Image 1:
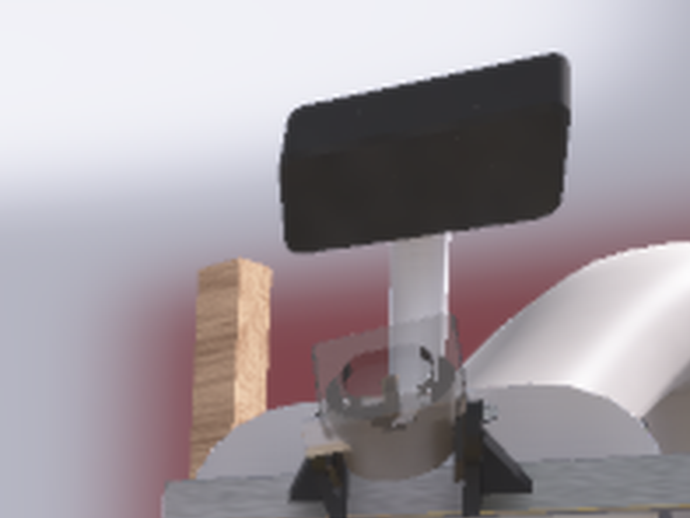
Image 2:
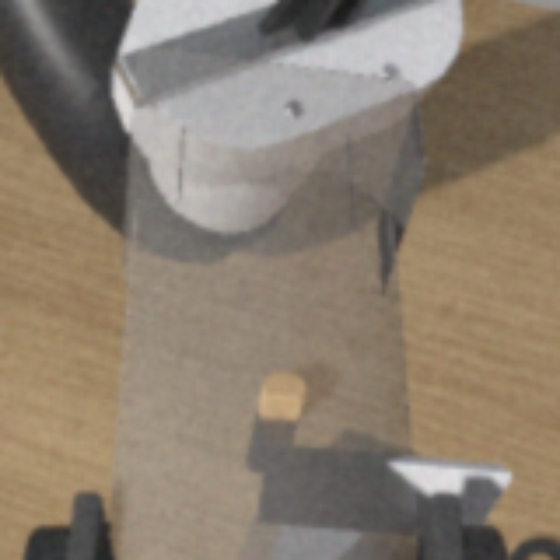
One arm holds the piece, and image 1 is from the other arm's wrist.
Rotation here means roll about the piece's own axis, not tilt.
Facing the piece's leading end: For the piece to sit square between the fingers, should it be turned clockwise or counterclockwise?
clockwise

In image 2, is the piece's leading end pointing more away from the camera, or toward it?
away
